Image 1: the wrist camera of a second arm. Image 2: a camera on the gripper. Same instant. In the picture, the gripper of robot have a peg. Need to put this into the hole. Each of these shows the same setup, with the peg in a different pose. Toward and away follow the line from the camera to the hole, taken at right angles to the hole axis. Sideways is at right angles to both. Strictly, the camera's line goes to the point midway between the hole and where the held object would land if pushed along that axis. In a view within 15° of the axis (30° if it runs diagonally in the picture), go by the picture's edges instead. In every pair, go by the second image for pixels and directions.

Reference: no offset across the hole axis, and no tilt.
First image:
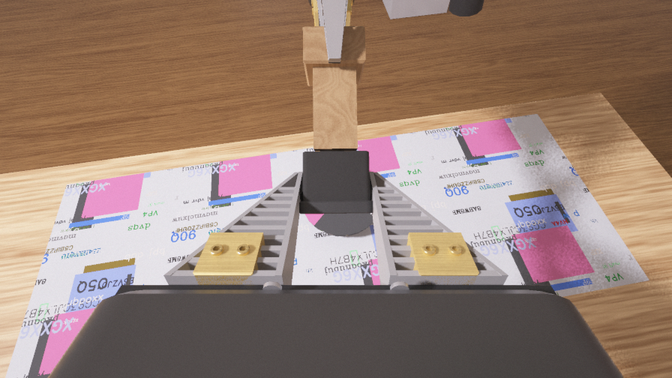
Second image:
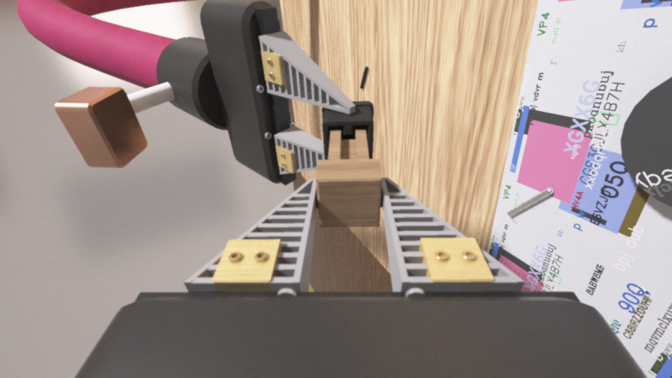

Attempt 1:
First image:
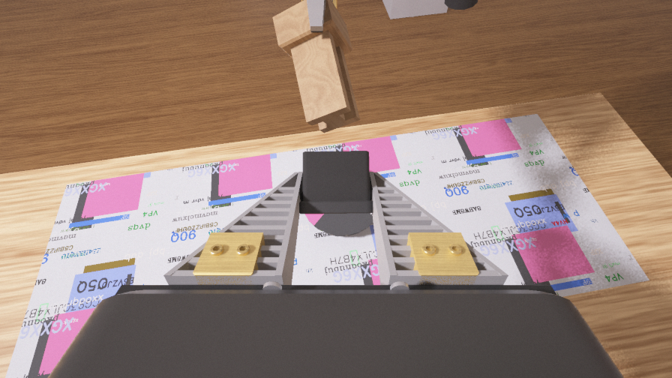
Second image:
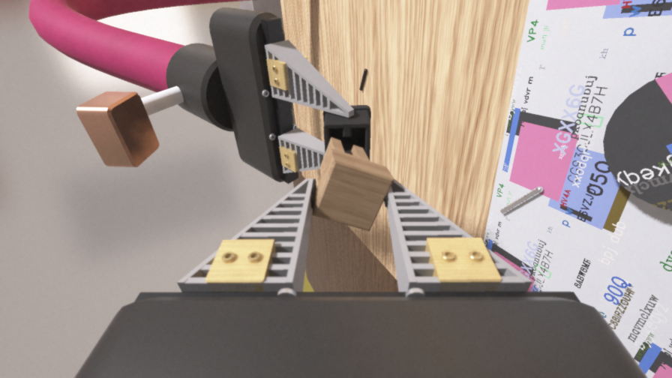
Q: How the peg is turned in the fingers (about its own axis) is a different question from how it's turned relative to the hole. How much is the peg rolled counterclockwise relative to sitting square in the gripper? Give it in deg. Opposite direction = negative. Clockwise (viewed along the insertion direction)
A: -22

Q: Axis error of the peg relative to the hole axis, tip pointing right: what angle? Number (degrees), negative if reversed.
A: -6

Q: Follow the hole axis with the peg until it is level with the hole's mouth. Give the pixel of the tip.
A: (341,145)

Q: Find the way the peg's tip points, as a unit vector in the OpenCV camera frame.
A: [-0.08, -0.41, 0.91]

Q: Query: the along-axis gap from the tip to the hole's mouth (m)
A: 0.0155 m

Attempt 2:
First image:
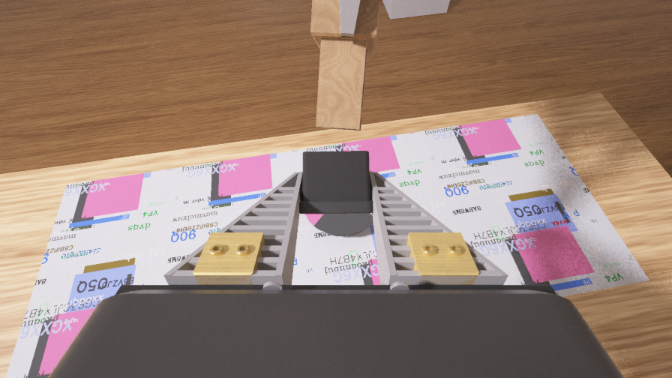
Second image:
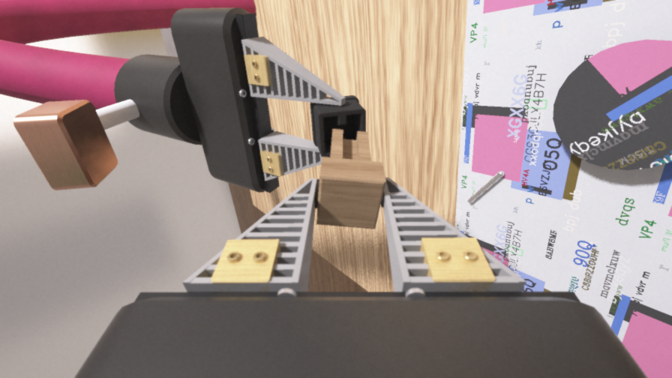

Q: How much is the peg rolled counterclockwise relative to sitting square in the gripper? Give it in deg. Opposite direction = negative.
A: -7

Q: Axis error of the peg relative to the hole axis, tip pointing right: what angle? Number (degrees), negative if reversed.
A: 14

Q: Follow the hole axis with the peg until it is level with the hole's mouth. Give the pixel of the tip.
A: (343,137)

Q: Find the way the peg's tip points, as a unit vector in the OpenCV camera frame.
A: [0.03, -0.59, 0.81]

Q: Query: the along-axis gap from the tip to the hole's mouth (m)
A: 0.0130 m

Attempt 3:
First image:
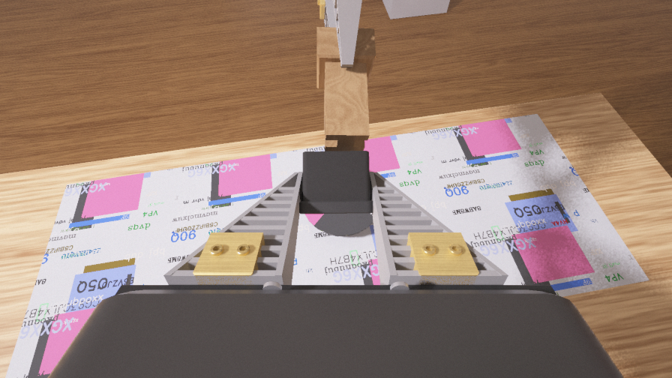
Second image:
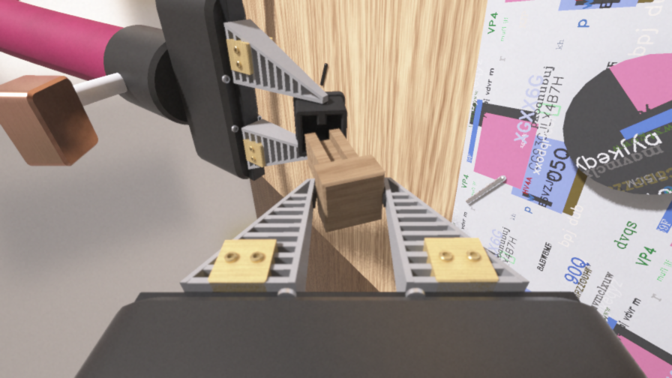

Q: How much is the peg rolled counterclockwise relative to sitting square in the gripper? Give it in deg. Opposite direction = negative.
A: 0

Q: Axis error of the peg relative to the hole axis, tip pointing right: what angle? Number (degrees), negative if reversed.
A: -11

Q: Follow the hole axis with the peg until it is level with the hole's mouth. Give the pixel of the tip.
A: (322,142)

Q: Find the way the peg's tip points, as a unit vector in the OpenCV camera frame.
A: [-0.29, -0.57, 0.77]

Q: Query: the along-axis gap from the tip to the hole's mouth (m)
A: 0.0059 m
